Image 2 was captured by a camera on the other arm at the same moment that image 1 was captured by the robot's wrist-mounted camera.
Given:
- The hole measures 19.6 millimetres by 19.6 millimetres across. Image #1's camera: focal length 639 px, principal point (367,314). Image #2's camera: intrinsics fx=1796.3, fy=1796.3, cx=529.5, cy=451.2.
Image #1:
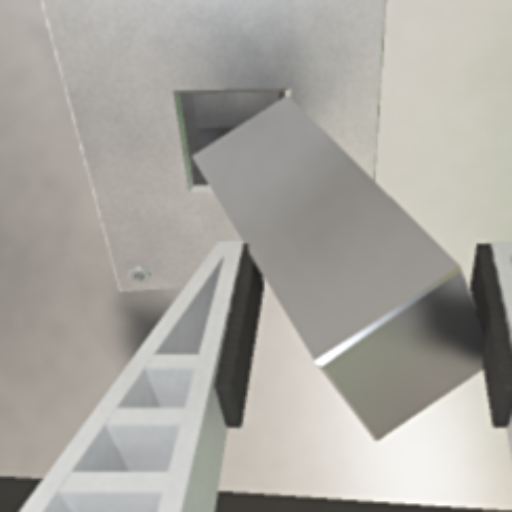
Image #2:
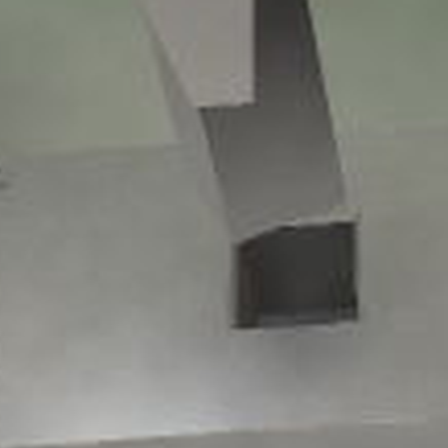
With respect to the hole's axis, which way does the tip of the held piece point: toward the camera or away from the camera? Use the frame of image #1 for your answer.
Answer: away

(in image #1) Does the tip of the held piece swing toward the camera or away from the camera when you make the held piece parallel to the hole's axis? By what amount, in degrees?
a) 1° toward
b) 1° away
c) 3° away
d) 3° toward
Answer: d

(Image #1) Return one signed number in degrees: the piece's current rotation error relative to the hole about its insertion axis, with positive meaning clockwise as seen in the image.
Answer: -25

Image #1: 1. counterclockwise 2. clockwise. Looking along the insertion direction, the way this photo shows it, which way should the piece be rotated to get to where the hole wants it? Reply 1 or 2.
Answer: 2

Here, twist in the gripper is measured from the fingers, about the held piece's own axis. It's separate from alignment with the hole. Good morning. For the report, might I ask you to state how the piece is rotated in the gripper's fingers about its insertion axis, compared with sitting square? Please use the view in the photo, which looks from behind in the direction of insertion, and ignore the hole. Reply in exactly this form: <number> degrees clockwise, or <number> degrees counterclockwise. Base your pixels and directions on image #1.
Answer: 23 degrees counterclockwise

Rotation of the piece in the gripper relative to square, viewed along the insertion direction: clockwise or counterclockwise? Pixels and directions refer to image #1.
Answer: Counterclockwise

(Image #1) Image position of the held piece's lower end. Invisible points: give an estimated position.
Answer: (265,167)

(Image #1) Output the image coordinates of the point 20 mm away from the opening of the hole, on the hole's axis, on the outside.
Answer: (239,196)

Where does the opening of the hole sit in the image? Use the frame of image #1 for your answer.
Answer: (237,142)

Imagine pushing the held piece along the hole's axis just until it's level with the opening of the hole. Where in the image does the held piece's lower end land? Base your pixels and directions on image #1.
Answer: (262,130)

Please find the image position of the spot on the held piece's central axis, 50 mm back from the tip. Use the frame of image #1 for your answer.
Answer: (393,334)

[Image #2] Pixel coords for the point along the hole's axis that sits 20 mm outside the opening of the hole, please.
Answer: (278,197)

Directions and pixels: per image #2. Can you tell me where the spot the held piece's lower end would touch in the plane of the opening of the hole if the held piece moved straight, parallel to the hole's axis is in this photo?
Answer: (280,246)

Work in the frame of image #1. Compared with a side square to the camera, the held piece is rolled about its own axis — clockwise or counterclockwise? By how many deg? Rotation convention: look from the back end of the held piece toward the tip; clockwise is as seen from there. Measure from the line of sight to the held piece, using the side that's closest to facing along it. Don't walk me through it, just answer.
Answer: clockwise, 5°

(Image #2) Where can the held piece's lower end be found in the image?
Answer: (267,193)

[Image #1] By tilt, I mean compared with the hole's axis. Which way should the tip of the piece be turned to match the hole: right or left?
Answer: Right

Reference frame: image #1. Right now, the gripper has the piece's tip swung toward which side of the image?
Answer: Left

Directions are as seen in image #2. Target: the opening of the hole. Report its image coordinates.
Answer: (295,270)

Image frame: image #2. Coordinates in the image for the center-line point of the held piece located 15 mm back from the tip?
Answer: (248,114)

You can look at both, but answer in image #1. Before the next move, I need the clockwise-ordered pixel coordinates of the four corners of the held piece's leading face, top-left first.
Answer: (194,155), (285,97), (328,178), (247,231)

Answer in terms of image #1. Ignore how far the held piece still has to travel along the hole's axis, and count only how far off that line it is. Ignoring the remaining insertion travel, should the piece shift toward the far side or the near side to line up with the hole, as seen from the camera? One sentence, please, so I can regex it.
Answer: It should shift toward the far side.
